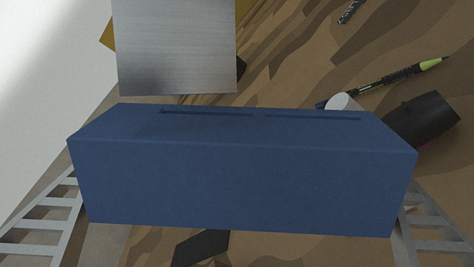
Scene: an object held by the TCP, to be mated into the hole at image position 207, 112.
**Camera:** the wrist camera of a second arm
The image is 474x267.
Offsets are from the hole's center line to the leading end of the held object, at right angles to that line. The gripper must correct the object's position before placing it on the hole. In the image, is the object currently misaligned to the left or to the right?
To the left

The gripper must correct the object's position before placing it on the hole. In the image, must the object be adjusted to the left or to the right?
To the right

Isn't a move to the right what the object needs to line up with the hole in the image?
Yes

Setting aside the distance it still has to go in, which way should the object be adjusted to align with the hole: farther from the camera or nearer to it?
Farther

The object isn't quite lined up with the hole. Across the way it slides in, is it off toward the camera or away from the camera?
toward

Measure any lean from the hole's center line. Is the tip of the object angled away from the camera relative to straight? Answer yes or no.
no

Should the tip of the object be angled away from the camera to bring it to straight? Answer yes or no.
yes
